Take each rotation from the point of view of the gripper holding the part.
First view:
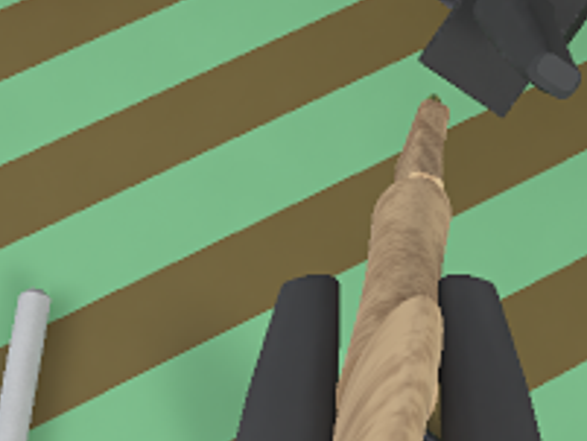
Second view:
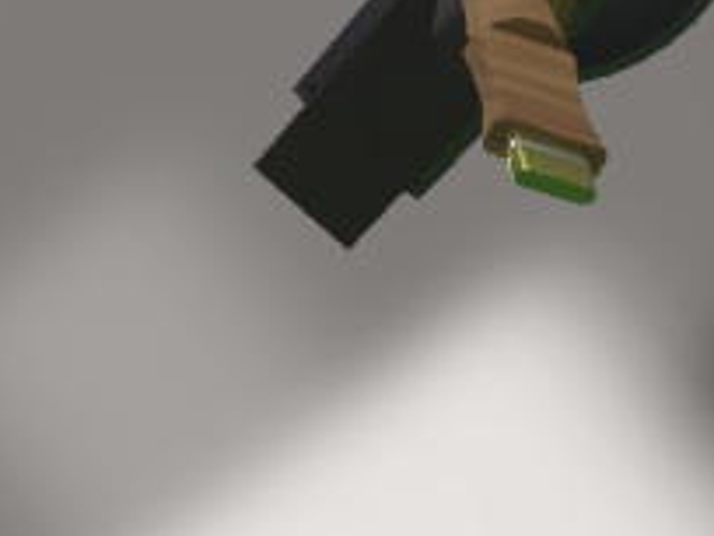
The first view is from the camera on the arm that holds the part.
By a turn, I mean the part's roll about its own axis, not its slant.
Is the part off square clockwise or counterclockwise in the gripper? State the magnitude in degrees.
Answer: 19° clockwise
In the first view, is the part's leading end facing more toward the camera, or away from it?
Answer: Away
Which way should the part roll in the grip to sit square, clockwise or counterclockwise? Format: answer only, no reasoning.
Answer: Counterclockwise
